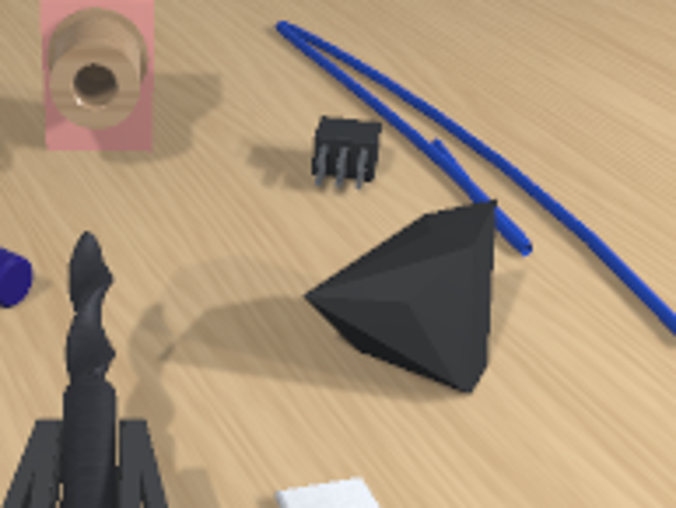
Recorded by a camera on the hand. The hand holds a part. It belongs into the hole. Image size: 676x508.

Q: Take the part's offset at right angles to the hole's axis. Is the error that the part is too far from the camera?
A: Yes

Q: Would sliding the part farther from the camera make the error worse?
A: Yes

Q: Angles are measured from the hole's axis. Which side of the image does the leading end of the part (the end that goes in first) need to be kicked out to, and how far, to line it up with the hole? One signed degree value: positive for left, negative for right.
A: -3°

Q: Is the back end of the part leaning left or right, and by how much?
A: Right, 3°

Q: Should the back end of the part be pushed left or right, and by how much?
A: Left, 3°

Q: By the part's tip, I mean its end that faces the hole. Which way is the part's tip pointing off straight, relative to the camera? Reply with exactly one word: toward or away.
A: toward

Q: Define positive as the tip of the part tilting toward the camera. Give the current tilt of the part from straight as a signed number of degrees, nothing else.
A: 6

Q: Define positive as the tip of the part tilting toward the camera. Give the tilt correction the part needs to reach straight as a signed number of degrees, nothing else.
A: -6

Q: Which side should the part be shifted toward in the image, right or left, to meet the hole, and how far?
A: Left, 2 mm
